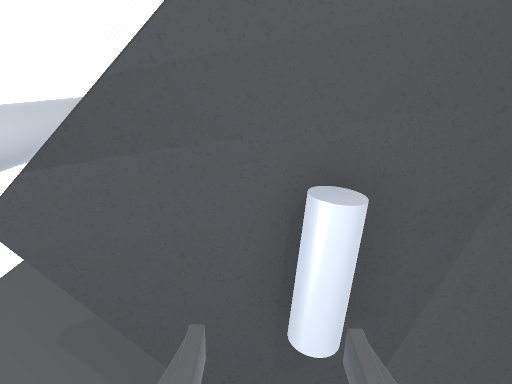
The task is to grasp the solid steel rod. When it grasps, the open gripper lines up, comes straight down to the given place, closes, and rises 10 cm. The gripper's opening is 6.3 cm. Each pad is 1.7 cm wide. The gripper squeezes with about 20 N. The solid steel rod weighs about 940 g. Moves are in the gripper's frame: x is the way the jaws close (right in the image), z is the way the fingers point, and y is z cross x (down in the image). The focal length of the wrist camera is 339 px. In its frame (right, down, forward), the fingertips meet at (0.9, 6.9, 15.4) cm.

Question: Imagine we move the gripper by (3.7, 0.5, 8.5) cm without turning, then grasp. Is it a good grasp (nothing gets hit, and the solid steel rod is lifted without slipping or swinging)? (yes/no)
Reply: yes

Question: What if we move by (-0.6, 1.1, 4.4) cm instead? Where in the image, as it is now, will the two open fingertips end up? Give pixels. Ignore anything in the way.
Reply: (206, 301) and (313, 304)

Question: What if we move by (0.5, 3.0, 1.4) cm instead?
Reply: (220, 369) and (341, 372)

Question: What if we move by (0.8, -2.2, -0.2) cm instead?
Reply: (221, 304) and (368, 308)

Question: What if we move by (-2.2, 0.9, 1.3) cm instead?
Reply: (165, 335) and (291, 338)
